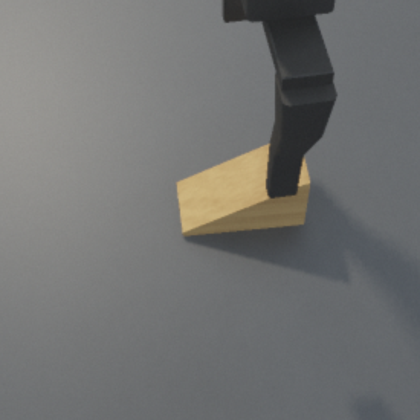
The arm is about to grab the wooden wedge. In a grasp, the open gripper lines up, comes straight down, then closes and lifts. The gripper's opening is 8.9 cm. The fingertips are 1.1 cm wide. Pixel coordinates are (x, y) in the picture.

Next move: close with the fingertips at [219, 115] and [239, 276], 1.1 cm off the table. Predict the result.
It's held firmly, and lifts cleanly.
